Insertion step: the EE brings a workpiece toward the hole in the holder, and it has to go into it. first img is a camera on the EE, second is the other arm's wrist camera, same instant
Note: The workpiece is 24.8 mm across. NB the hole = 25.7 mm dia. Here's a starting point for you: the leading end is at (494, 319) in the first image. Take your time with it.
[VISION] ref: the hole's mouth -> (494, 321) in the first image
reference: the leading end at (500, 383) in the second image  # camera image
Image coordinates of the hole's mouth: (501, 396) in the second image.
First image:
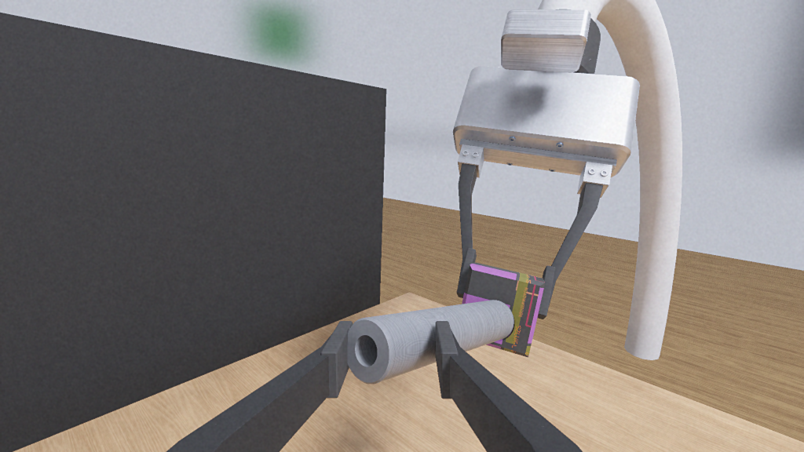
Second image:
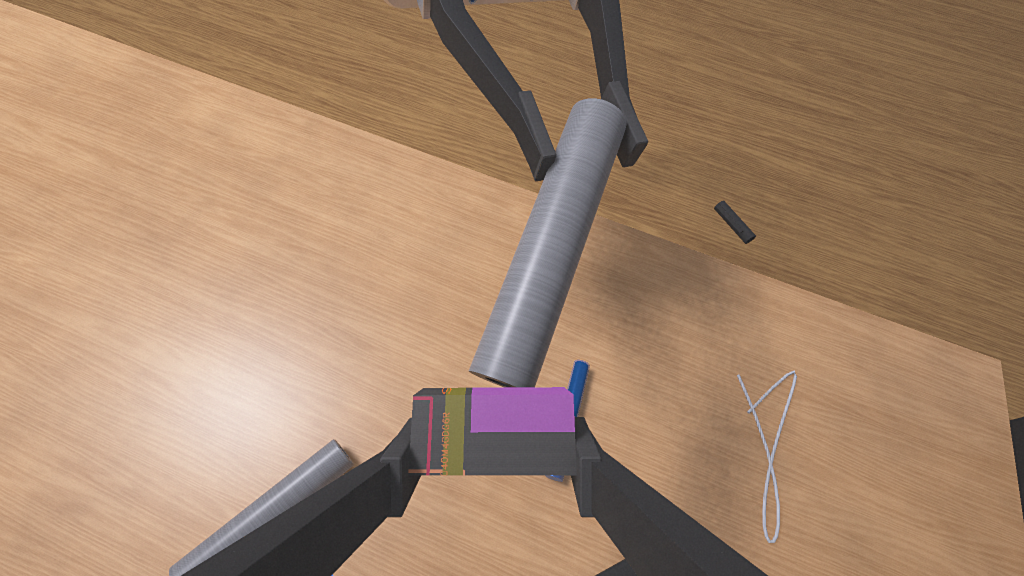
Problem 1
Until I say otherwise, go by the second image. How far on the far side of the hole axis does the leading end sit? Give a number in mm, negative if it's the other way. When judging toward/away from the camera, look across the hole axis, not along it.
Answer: -2.7
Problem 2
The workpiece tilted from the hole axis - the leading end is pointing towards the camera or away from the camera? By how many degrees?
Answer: Away, 2°
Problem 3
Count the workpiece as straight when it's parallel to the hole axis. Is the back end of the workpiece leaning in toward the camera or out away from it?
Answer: toward
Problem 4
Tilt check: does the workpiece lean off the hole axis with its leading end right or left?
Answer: Left
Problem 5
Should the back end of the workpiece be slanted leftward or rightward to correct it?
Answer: It should be slanted leftward.
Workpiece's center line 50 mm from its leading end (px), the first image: (456, 328)
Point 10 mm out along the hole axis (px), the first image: (493, 325)
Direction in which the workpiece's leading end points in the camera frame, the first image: [0.61, 0.10, 0.79]
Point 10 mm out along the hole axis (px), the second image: (501, 369)
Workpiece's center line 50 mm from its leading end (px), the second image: (545, 262)
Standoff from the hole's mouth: 4.5 mm
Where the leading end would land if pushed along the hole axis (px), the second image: (500, 396)
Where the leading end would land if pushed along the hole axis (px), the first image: (495, 318)
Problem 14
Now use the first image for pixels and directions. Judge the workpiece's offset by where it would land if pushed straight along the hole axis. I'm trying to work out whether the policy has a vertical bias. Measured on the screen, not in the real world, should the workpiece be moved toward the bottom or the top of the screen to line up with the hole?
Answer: Bottom
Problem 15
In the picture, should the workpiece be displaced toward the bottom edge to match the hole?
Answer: Yes
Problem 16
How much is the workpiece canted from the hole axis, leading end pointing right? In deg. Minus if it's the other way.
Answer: +20
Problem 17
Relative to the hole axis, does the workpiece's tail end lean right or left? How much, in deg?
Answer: Left, 20°
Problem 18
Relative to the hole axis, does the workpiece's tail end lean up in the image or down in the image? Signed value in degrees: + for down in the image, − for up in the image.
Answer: -5
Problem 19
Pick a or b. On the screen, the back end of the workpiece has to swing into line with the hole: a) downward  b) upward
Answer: a
